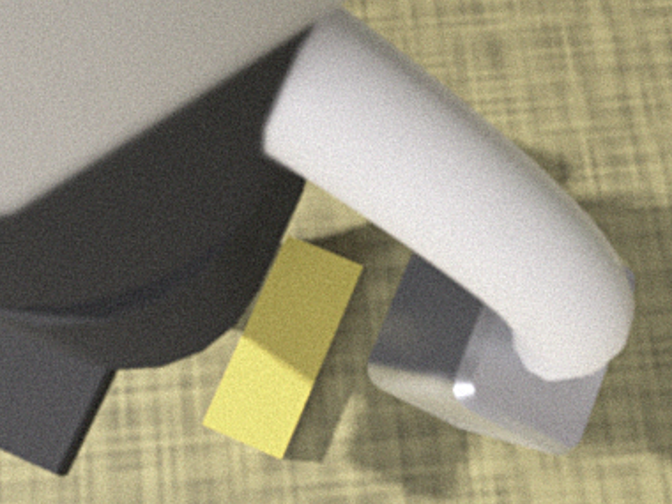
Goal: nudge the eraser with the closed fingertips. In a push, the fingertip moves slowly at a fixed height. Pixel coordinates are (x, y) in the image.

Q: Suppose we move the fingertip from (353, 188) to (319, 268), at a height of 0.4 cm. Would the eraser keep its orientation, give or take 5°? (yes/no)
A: yes
